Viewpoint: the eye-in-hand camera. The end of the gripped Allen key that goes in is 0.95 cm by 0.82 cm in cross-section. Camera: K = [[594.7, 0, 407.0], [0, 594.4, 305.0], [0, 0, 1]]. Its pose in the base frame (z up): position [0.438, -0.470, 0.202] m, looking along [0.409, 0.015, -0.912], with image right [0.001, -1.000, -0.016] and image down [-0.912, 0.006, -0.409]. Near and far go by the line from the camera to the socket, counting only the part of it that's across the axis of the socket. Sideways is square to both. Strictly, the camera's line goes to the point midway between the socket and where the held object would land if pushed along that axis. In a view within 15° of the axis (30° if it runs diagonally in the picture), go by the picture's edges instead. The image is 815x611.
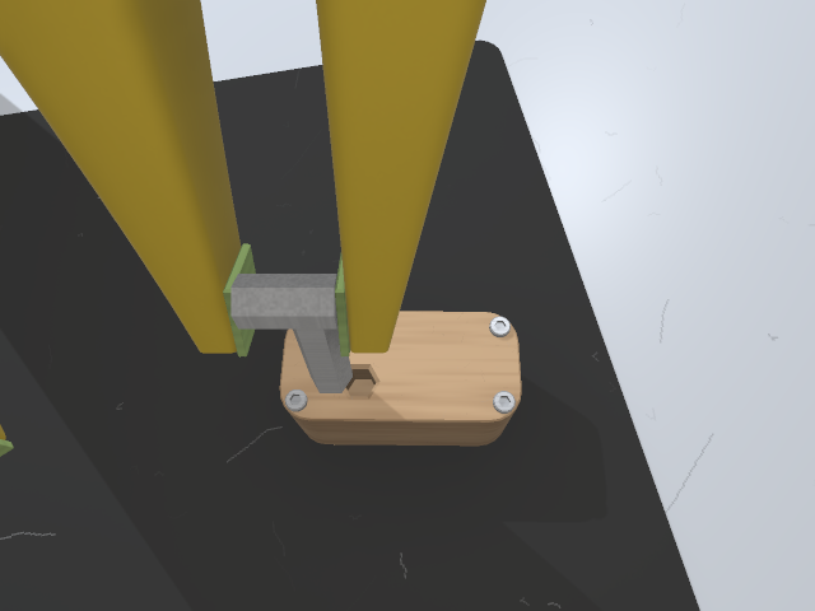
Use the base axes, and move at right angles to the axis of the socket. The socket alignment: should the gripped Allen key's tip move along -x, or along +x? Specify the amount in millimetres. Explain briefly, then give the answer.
Move right ≈ 6.0 mm, along [0.37, -0.93, 0.00]
Move to the far side ≈ 9.4 mm, along [0.93, 0.37, 0.00]
x: 6.0 × 0.37 + 9.4 × 0.93 = 11.0 mm
Final answer: 11.0 mm +x
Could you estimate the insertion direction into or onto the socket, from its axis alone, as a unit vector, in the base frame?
[0.00, 0.00, -1.00]
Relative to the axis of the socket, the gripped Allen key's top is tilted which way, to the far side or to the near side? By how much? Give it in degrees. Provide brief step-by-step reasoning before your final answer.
Leading end at [332, 377]
30 mm back along its center line: [313, 314]
If it were straight, that would be at [309, 326]
The difference has a component of 10.1 px to the far side
At about 5.11 px/mm, that's 10.1 / 5.11 = 2.0 mm
Its top leans asin(2.0 / 30) = 4° that way, so its leading end points to the near side
Final answer: 4 deg to the far side
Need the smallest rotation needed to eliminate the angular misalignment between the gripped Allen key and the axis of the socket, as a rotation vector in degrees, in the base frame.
[-1, -4, 0]
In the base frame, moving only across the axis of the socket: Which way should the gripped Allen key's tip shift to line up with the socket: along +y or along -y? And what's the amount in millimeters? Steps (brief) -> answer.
Move right ≈ 6.0 mm, along [0.37, -0.93, 0.00]
Move to the far side ≈ 9.4 mm, along [0.93, 0.37, 0.00]
y: 6.0 × -0.93 + 9.4 × 0.37 = -2.1 mm
Final answer: 2.1 mm -y
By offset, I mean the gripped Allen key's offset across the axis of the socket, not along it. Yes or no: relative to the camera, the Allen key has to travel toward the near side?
No
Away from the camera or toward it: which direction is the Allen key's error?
Toward the camera.
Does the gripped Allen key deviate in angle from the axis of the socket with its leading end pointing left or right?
left
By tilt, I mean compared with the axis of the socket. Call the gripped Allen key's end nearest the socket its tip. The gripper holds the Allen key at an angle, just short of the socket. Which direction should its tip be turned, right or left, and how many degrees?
Right, 2 degrees
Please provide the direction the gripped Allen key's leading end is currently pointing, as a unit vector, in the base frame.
[-0.08, 0.02, -1.00]
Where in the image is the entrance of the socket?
[359, 381]
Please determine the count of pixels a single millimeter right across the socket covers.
3.5
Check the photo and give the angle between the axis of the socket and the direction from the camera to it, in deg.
18
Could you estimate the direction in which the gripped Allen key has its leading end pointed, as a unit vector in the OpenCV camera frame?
[0.00, 0.48, 0.88]
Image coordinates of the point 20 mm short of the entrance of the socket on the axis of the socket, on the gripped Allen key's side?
[352, 359]
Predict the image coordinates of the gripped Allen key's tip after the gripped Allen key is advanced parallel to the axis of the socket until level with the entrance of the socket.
[350, 418]
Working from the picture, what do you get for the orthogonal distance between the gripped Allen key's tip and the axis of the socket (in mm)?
11.2
